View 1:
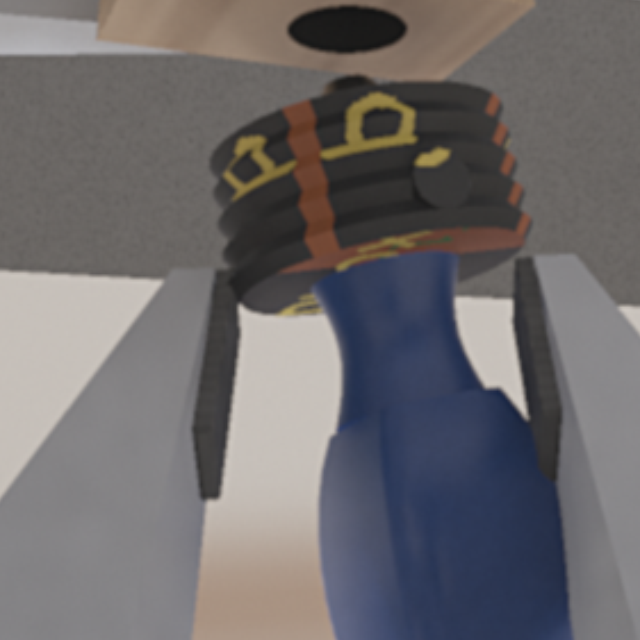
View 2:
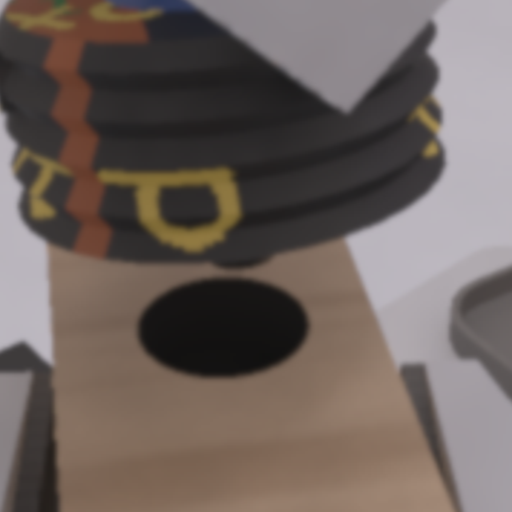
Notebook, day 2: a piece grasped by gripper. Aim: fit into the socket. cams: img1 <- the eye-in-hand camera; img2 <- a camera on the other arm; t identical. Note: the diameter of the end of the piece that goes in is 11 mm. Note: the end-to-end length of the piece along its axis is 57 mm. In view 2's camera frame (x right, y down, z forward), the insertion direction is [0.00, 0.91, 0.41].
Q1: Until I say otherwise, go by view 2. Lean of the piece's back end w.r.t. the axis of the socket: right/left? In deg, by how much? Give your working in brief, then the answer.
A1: Tip at (242, 255)
10 mm back along its center line: (227, 122)
If it were straight, that would be at (240, 130)
The difference has a component of 13.1 px left
At about 14.55 px/mm, that's 13.1 / 14.55 = 0.9 mm
Its back end leans asin(0.9 / 10) = 5° that way, so its tip points right
So: left, 5°
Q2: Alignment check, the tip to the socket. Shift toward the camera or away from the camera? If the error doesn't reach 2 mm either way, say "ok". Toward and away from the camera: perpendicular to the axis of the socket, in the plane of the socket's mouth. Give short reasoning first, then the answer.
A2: View 2: tip at (242, 255), socket at (223, 324)
View 1: tip at (347, 84), socket at (347, 30)
Let g be the gap along the axis, d the offset away from view 2's camera, and s the offset to the right in view 2
s ≈ 1.5 mm
In view 2 it looks 4.8 mm out along the axis: 0.82 g + 0.58 d = 4.8
In view 1 it looks 0.0 mm across the axis (right is positive): 0.87 d - 0.49 s = 0.0
Solving: g = 5.3 mm, d = 0.8 mm
So: ok
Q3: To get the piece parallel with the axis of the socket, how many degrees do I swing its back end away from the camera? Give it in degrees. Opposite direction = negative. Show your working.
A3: Tip at (242, 255)
10 mm back along its center line: (227, 122)
If it were straight, that would be at (240, 130)
The difference has a component of 10.0 px away from the camera
At about 6.83 px/mm, that's 10.0 / 6.83 = 1.5 mm
Its back end leans asin(1.5 / 10) = 9° that way, so its tip points toward the camera
So: -9
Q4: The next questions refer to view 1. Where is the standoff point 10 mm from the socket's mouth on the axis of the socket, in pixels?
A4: (348, 121)
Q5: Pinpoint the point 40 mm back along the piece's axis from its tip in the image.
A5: (429, 494)
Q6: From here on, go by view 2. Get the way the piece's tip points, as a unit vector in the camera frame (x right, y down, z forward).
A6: [0.10, 0.96, 0.27]
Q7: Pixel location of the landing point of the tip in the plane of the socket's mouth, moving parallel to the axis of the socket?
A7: (244, 317)
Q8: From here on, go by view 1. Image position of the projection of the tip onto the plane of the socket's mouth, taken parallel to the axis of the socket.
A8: (347, 37)
